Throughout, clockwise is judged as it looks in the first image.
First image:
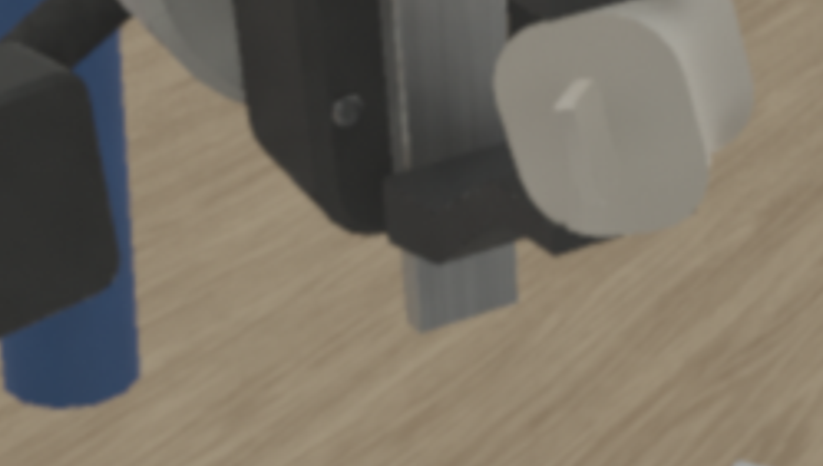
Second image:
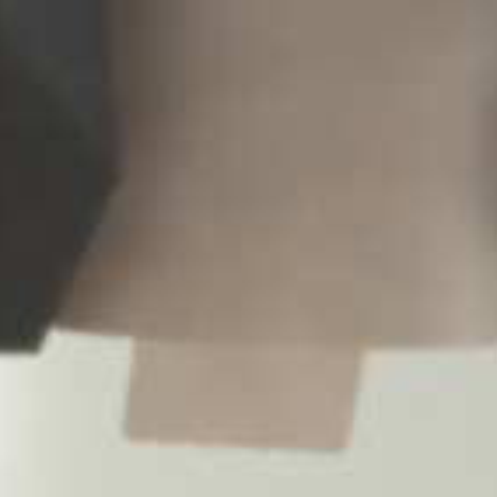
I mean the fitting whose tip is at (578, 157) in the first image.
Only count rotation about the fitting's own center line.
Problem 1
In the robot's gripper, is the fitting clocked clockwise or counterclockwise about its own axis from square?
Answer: counterclockwise
